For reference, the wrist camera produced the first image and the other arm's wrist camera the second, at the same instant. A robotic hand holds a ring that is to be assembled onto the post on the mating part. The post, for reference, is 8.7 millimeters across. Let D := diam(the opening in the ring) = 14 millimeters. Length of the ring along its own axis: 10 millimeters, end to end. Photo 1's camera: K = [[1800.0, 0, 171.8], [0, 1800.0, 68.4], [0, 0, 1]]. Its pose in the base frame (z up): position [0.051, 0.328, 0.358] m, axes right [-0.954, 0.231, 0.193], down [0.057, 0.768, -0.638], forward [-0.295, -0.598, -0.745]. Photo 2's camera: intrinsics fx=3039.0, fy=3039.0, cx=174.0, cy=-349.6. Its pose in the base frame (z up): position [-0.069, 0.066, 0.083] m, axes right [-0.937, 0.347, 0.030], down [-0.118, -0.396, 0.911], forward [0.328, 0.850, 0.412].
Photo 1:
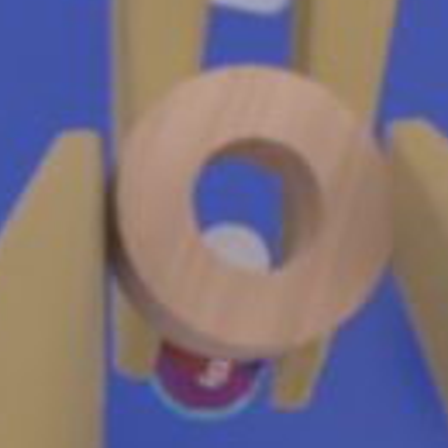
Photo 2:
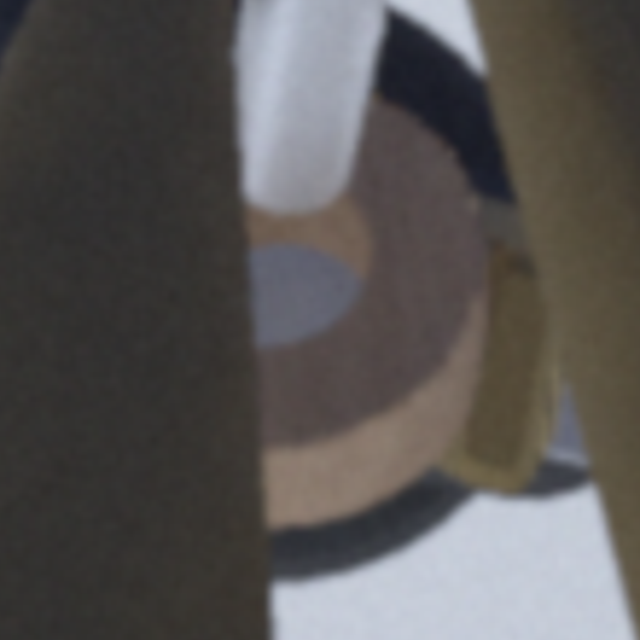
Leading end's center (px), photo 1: (234, 223)
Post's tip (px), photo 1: (229, 262)
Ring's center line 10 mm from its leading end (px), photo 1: (257, 203)
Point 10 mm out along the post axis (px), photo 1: (235, 240)
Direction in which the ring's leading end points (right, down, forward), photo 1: [-0.21, 0.28, 0.94]
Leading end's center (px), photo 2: (267, 253)
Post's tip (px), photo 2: (285, 158)
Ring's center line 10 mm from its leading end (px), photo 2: (279, 329)
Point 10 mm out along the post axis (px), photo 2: (269, 240)
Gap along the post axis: 8.0 mm
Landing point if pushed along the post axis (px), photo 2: (280, 187)
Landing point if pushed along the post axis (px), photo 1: (229, 241)

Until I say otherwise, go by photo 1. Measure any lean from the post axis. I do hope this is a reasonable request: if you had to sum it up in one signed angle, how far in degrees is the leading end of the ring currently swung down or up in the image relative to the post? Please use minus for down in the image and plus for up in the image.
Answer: +3°

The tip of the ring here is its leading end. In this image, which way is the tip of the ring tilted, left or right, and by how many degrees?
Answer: Left, 10 degrees

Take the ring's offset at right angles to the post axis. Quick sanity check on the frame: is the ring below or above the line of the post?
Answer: Above

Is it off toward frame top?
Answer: Yes
